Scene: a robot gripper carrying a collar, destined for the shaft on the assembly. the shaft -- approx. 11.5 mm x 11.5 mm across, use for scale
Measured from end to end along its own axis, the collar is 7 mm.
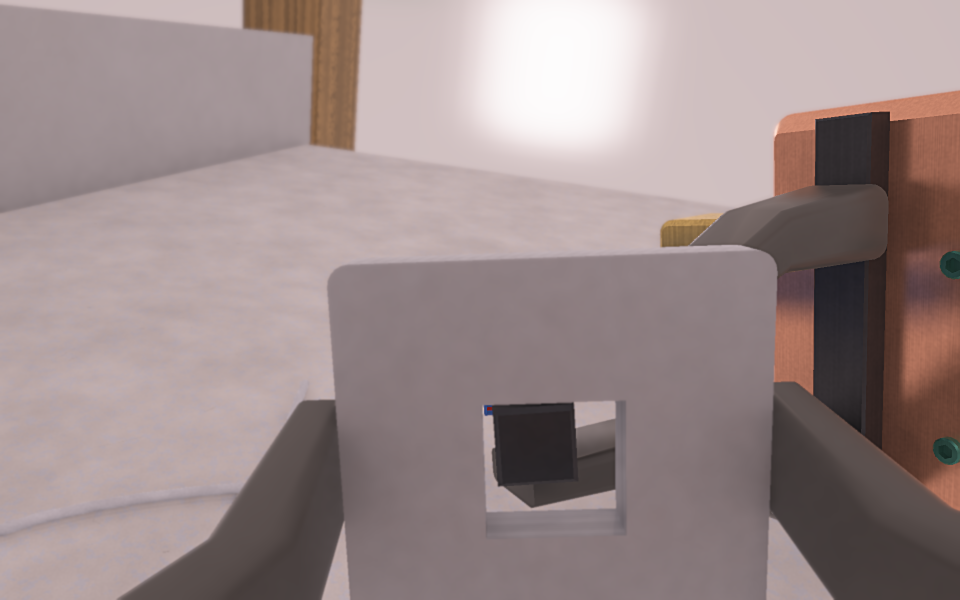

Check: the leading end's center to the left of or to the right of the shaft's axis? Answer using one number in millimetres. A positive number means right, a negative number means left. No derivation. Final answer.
1.7

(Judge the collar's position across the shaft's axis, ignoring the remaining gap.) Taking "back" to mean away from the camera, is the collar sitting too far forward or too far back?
too far forward

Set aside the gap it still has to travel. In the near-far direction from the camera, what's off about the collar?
It's too near the camera.

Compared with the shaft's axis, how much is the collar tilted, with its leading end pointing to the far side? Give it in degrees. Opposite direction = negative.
0

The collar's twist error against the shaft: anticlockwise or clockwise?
The twist error is clockwise.

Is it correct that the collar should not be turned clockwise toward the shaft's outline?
Yes
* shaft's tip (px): [536, 447]
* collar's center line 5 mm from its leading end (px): [553, 464]
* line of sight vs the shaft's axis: 22°
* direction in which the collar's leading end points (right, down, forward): [0.01, -0.17, 0.99]
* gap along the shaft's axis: 10.4 mm
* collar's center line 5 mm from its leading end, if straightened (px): [553, 464]
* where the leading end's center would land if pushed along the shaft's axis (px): [542, 420]
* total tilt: 1°
